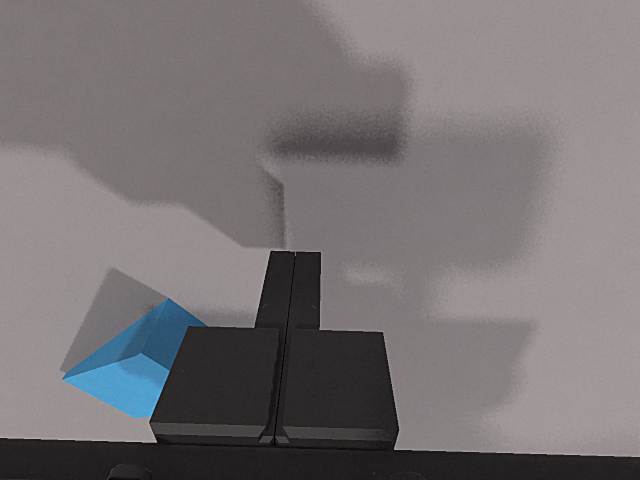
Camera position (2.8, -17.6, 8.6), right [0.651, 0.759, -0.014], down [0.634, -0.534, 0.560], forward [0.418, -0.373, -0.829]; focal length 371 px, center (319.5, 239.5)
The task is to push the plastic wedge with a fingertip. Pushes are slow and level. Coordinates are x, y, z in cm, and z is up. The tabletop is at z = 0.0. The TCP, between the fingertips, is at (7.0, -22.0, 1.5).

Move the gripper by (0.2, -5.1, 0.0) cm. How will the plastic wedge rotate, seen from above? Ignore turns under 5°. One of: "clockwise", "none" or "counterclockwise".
none
